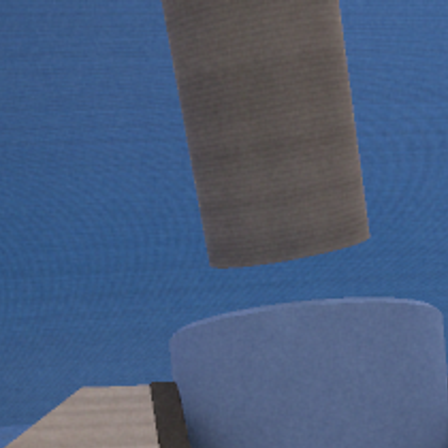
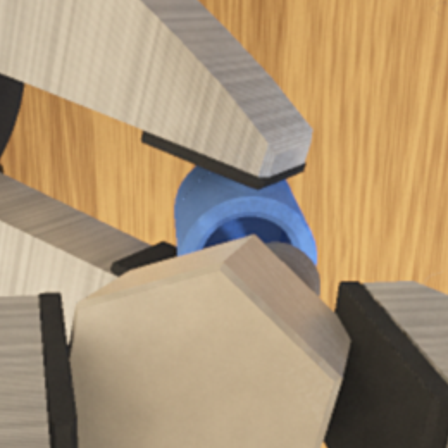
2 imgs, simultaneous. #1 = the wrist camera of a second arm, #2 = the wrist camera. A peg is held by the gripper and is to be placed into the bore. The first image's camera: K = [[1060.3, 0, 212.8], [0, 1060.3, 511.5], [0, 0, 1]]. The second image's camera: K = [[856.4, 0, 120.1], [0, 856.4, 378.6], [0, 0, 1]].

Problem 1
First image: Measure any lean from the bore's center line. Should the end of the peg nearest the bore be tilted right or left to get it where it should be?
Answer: left
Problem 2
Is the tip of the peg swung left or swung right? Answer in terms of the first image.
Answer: It's swung right.
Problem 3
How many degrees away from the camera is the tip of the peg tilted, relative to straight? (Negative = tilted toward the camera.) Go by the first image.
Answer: 20°
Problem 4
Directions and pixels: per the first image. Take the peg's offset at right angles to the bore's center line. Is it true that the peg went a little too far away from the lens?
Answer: Yes
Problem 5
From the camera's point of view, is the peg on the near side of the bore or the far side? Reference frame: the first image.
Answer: The far side.
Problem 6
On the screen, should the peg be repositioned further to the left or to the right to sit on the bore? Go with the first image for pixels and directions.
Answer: It should be repositioned further to the right.
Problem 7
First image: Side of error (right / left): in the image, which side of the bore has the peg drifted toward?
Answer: Left
